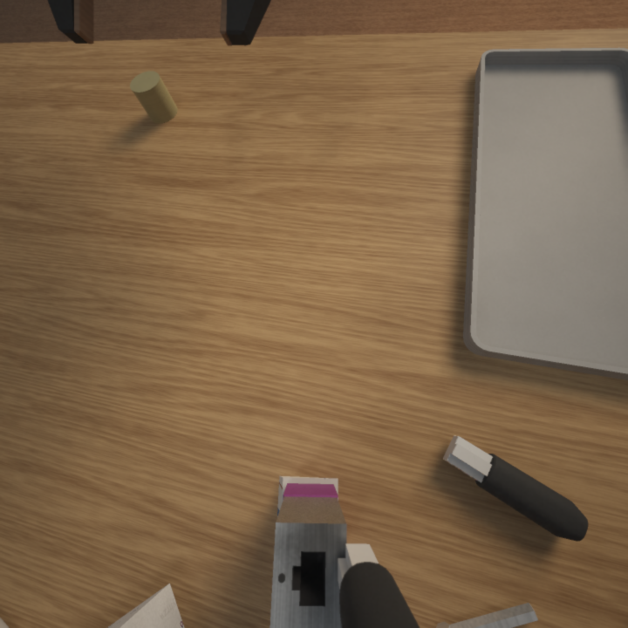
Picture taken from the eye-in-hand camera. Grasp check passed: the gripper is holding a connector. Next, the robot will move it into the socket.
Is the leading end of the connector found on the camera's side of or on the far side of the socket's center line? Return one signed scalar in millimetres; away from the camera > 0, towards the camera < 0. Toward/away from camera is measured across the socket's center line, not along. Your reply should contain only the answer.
-0.2
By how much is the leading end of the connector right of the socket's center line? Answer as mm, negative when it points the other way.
12.6
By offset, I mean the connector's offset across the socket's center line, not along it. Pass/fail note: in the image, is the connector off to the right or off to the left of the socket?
Off to the right
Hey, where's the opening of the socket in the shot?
(312, 578)
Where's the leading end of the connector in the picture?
(358, 569)
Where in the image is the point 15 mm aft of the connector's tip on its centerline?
(368, 601)
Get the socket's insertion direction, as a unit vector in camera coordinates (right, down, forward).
[-0.02, 0.34, 0.94]
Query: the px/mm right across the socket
3.7
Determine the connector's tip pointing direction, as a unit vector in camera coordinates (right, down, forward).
[-0.02, 0.34, 0.94]
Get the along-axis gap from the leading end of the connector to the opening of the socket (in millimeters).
1.5
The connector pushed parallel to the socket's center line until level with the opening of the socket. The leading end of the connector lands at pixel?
(357, 566)
